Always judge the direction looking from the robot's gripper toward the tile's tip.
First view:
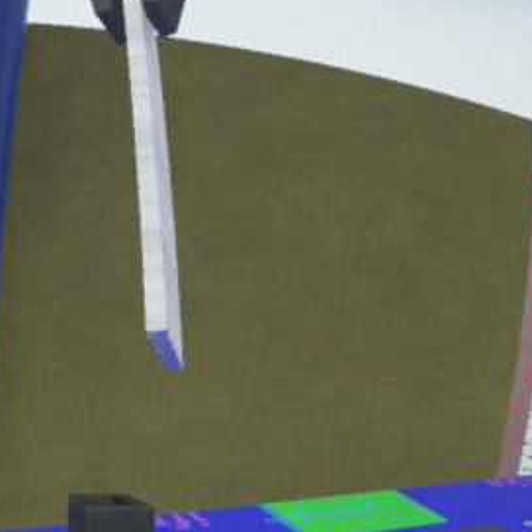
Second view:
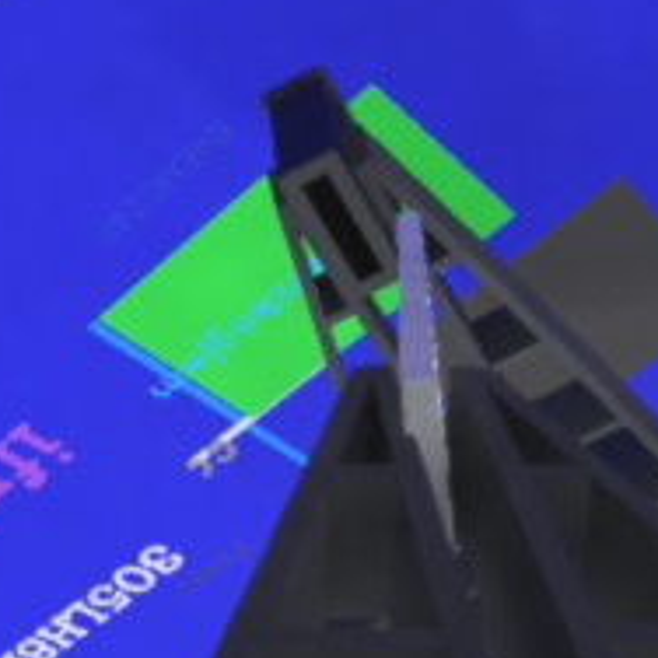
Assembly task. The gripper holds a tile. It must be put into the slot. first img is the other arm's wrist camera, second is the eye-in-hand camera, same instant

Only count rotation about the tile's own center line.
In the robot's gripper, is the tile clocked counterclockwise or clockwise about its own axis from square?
counterclockwise
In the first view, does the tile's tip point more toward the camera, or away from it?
toward
